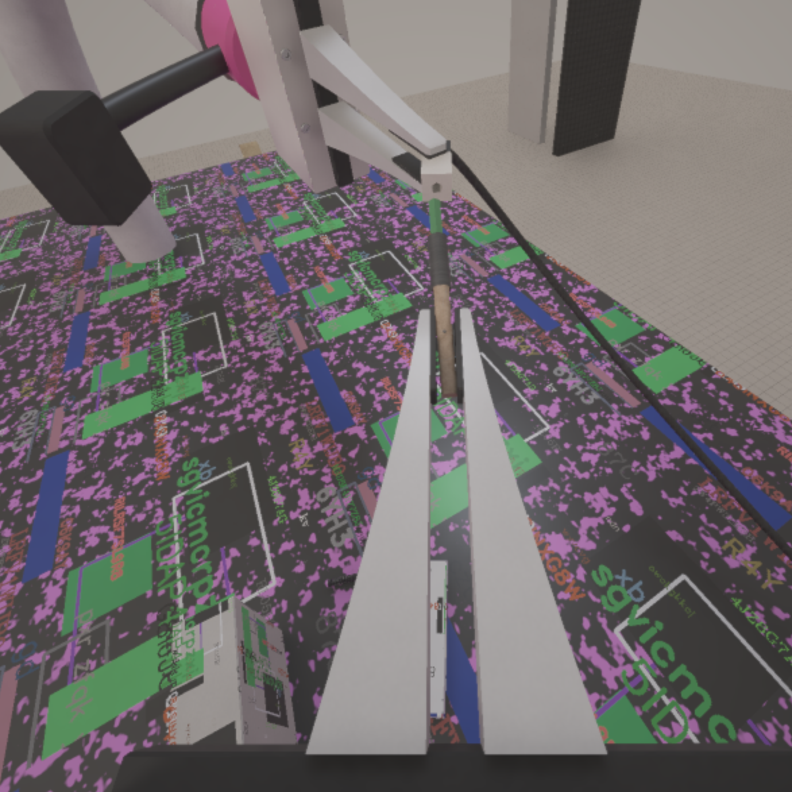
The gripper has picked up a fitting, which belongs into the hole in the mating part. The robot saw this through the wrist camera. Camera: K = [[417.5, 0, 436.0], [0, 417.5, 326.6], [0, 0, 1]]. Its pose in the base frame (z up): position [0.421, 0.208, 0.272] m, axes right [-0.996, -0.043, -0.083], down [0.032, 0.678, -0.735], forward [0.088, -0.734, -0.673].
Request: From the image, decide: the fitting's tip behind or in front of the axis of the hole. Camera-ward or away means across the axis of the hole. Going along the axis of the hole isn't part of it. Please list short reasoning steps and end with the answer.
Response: Tip at (434, 201), hole at (436, 188)
Gap along the axis ≈ 12.2 mm
Pushed straight in, it lands at (434, 181)
Its miss has a component of 6.7 px toward the viewer
Scale that way ≈ 2.51 px/mm
Offset = 6.7 / 2.51 = 2.7 mm
Answer: In front
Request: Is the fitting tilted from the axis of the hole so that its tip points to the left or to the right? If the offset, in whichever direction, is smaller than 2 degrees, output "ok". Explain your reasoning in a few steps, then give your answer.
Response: Tip at (434, 201)
50 mm back along its center line: (445, 343)
If it were straight, that would be at (434, 313)
The difference has a component of 11.3 px to the right
At about 3.59 px/mm, that's 11.3 / 3.59 = 3.1 mm
Its tail end leans asin(3.1 / 50) = 4° that way, so its tip points to the left
Answer: Left
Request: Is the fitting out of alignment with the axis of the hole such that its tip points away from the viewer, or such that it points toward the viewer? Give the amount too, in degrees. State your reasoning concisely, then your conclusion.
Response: Tip at (434, 201)
50 mm back along its center line: (445, 343)
If it were straight, that would be at (434, 313)
The difference has a component of 38.8 px away from the viewer
At about 2.26 px/mm, that's 38.8 / 2.26 = 17.2 mm
Its tail end leans asin(17.2 / 50) = 20° that way, so its tip points toward the viewer
Answer: 20 degrees toward
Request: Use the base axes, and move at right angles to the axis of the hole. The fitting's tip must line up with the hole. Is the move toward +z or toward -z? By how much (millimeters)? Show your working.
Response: Move to the right ≈ 0.9 mm, along [-1.00, -0.05, -0.08]
Move away from the viewer ≈ 2.7 mm, along [0.08, -0.14, -0.99]
z: 0.9 × -0.08 + 2.7 × -0.99 = -2.7 mm
Answer: 2.7 mm -z
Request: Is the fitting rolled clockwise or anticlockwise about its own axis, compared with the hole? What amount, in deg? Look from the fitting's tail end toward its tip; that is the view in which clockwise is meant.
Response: Hard to tell from this view: somewhere between 20 degrees clockwise and 13 degrees anticlockwise. A closer look or another angle would help.
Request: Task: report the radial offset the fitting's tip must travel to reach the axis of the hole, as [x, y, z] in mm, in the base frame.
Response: [-0.7, -0.4, -2.7]
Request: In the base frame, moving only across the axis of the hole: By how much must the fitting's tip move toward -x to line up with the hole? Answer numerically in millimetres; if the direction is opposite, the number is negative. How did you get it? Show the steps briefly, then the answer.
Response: Move to the right ≈ 0.9 mm, along [-1.00, -0.05, -0.08]
Move away from the viewer ≈ 2.7 mm, along [0.08, -0.14, -0.99]
x: 0.9 × -1.0 + 2.7 × 0.08 = -0.7 mm
Answer: 0.7
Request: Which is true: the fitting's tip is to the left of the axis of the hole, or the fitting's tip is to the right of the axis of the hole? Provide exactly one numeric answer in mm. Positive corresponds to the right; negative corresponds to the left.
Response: -0.9
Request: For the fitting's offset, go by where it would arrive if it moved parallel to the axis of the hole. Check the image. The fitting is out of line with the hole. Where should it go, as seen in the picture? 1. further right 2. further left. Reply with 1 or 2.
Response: 1
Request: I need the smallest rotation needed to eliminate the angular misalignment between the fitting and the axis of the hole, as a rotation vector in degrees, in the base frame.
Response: [20, 0, -2]
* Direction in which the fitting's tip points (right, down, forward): [-0.07, -0.94, 0.33]
